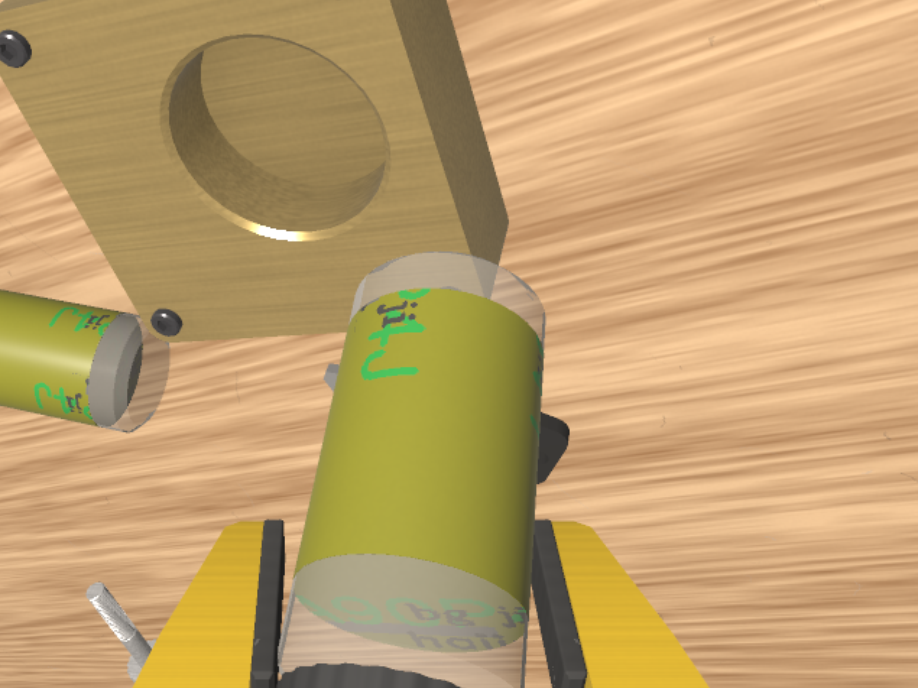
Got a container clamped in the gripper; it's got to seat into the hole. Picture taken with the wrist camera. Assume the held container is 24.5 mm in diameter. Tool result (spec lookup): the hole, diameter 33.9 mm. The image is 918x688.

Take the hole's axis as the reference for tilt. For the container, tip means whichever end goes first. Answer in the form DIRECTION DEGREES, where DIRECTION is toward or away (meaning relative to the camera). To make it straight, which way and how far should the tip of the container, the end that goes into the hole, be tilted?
away 7

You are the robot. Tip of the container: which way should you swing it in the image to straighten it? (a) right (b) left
a

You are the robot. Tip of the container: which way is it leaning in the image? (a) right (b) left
b
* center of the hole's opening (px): (272, 145)
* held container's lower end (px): (450, 303)
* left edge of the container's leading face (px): (375, 280)
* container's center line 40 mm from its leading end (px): (408, 604)
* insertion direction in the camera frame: [0.27, -0.63, 0.73]
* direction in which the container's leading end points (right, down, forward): [0.18, -0.75, 0.64]

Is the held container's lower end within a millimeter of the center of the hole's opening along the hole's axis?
no
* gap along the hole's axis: 20.3 mm
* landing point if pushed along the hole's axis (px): (476, 210)
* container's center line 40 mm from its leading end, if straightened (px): (374, 568)
